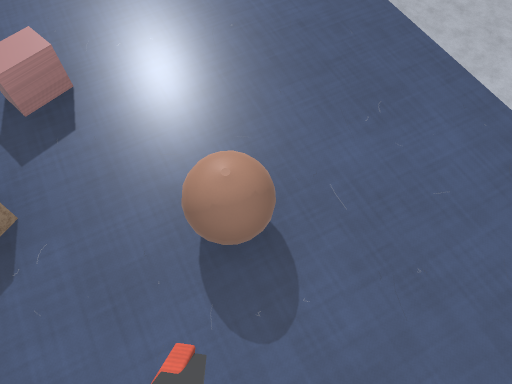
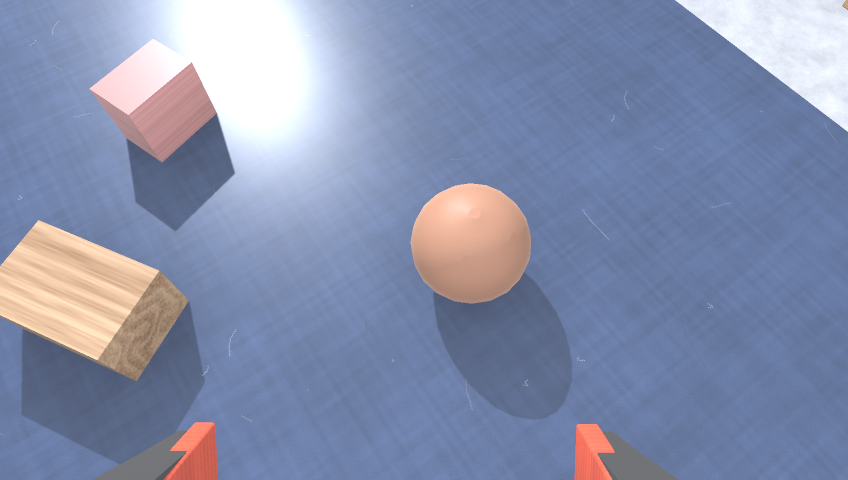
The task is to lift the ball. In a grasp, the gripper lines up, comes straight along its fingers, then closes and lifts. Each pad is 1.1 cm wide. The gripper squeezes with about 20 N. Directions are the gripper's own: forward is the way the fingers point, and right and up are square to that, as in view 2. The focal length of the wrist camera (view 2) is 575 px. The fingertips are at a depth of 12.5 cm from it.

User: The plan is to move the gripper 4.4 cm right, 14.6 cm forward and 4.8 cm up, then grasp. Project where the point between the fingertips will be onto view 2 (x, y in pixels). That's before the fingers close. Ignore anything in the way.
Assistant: (510, 196)

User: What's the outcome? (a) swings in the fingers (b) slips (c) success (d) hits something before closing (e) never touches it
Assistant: d

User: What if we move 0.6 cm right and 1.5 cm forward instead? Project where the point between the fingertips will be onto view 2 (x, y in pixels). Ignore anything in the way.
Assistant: (424, 422)

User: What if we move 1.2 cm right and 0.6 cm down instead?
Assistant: (449, 476)

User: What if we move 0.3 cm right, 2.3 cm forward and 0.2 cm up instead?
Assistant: (411, 399)

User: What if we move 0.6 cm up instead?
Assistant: (395, 426)
